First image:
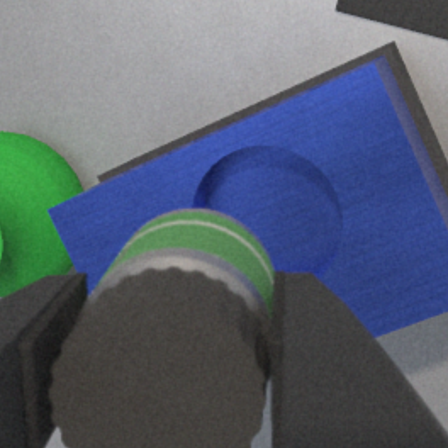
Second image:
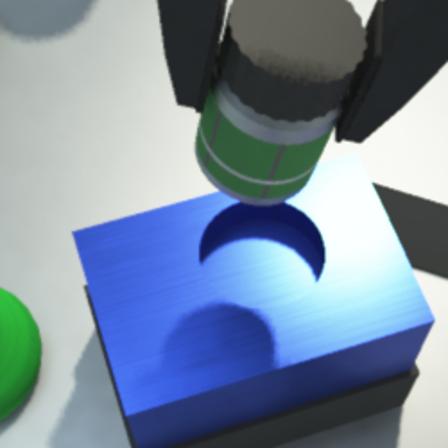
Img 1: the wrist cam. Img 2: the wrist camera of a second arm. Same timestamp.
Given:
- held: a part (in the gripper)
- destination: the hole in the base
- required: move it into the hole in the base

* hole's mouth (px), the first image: (265, 221)
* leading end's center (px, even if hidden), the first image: (196, 283)
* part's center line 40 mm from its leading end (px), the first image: (163, 380)
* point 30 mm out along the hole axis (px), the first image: (235, 259)
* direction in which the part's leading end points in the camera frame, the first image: [-0.02, -0.17, 0.98]
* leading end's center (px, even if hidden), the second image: (253, 157)
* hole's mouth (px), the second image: (262, 251)
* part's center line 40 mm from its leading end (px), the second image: (292, 44)
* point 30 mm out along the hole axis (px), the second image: (265, 194)
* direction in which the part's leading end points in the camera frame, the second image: [-0.19, 0.37, 0.91]
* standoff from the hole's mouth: 0.046 m
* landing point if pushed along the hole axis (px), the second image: (250, 250)
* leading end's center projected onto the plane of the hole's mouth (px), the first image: (251, 221)
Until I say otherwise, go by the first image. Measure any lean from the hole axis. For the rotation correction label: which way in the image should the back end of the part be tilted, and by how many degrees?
Left, 11°
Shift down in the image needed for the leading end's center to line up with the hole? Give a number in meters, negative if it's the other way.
0.000
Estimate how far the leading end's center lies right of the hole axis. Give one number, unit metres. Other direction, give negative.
-0.004
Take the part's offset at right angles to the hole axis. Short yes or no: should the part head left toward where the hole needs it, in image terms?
No
